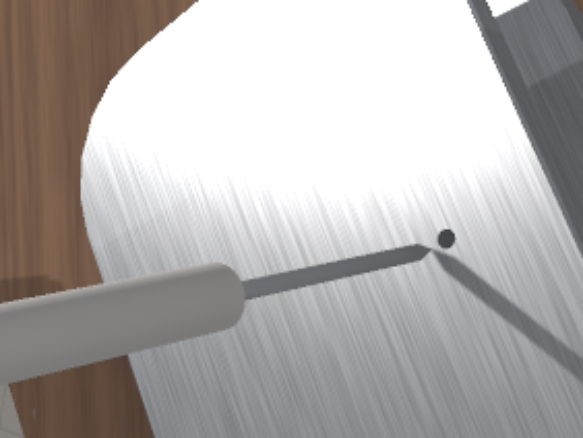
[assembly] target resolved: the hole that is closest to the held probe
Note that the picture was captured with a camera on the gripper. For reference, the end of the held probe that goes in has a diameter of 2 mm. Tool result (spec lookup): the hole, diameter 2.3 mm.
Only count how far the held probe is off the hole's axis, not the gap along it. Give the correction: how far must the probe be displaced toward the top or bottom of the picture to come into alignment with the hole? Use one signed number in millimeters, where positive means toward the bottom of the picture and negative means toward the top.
-1.4 mm

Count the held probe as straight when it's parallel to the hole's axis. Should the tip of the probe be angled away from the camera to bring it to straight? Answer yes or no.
no

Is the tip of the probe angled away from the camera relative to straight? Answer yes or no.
yes

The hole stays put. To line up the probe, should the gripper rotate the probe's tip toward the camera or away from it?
Rotate the tip 1.9° toward the camera.

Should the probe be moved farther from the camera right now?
No

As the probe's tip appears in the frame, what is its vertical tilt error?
Tip tilted up

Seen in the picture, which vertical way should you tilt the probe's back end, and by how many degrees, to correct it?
Up, 9.9°
